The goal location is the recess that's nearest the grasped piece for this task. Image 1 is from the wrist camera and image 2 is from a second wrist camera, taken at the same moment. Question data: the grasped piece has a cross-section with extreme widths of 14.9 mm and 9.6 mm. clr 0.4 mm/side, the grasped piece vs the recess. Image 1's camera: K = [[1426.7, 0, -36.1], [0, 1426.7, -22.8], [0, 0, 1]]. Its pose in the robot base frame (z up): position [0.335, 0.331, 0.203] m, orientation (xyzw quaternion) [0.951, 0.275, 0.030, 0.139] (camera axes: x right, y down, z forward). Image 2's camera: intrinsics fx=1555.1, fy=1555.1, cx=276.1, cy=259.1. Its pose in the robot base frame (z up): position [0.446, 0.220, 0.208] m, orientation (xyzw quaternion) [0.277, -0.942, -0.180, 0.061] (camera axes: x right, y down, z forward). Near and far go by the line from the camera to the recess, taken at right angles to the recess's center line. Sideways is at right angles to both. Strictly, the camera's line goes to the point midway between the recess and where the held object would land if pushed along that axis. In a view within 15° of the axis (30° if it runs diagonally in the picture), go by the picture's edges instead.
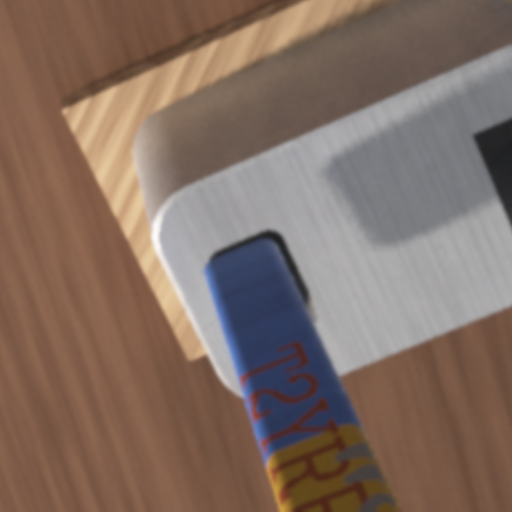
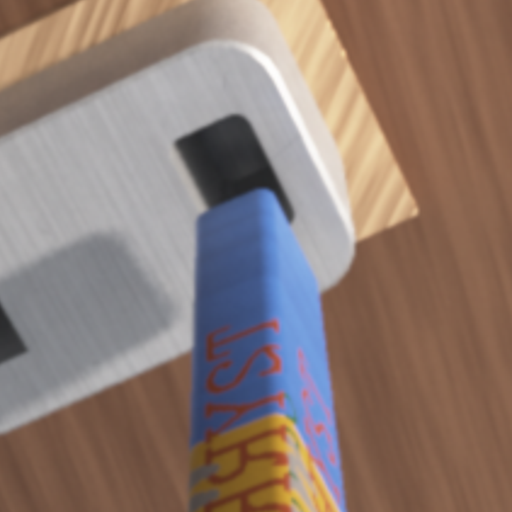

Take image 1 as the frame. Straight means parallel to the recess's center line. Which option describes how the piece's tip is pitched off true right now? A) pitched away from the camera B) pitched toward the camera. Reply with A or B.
A
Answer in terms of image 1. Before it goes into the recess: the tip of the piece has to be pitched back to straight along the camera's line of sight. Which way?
Toward the lens
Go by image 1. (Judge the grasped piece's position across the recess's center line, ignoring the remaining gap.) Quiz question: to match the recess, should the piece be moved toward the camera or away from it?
Away from it
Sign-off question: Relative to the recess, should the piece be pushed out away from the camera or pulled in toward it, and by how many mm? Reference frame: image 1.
Out away from the camera, 5.2 mm
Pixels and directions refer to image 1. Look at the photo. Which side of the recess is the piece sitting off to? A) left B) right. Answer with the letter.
A
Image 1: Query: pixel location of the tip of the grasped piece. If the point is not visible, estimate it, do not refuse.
(258, 298)
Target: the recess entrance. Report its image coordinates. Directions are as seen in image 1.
(264, 289)
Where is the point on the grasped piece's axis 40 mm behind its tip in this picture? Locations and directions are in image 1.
(325, 468)
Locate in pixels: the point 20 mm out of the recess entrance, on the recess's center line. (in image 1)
(294, 371)
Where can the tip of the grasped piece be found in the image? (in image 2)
(257, 251)
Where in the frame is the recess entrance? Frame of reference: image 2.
(232, 183)
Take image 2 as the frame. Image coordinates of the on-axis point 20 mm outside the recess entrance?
(230, 245)
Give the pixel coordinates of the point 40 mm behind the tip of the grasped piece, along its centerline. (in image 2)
(267, 450)
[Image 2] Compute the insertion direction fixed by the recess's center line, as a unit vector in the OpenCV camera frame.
[-0.02, -0.37, 0.93]
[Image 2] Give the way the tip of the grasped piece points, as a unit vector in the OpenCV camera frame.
[-0.03, -0.46, 0.89]
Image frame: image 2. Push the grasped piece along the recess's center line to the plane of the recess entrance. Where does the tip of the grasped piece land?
(256, 219)
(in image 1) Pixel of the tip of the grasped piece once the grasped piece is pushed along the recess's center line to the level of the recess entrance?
(243, 258)
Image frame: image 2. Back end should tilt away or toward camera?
toward
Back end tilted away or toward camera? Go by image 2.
away
